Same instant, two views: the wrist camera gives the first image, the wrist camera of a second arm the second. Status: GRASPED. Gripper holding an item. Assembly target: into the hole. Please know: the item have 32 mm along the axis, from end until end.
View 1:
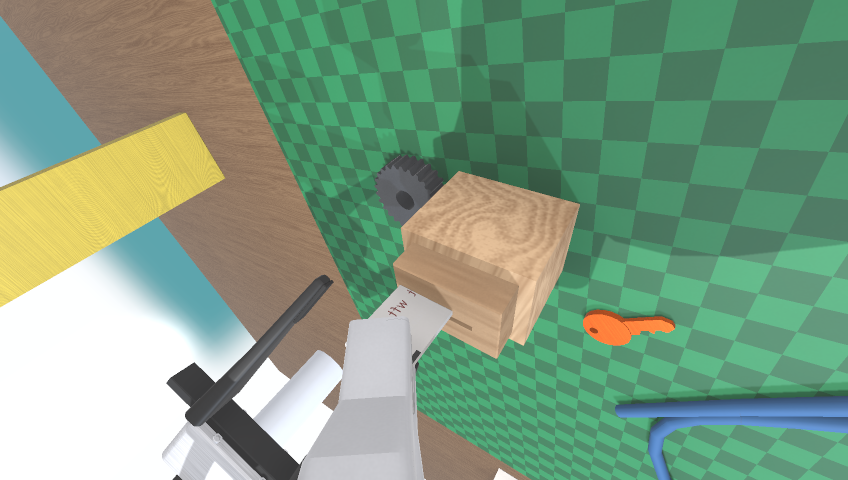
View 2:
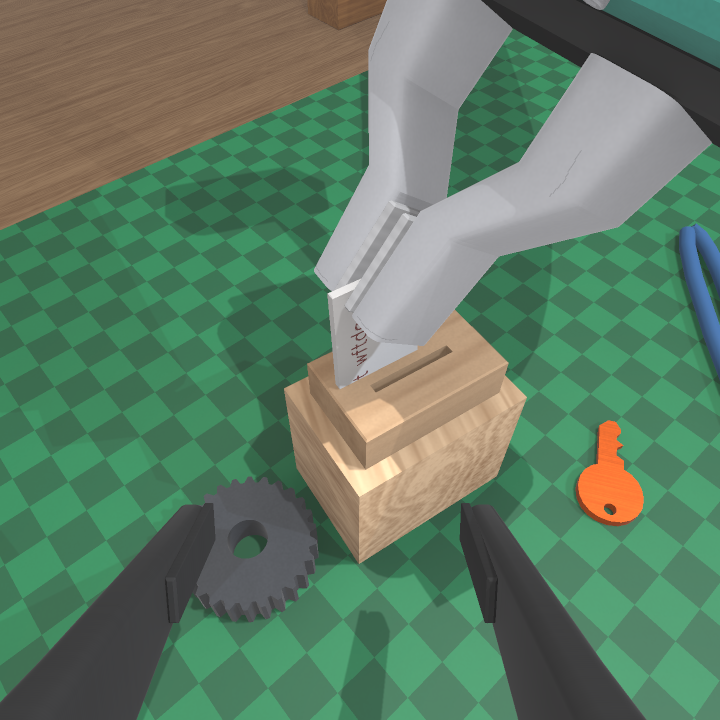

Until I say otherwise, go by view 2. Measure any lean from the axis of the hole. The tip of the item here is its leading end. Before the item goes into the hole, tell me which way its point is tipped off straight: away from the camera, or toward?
Toward
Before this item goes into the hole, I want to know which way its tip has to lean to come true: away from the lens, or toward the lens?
Away from the lens
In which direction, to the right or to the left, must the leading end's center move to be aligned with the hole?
Right
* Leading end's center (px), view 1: [425, 298]
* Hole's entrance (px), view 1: [443, 314]
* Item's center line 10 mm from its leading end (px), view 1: [410, 316]
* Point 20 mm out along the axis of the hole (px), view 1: [413, 355]
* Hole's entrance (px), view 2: [412, 368]
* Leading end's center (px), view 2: [377, 366]
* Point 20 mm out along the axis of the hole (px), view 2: [418, 316]
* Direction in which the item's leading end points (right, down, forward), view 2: [0.03, 0.64, 0.76]
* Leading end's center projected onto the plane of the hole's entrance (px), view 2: [377, 367]
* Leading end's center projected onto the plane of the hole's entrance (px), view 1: [426, 298]
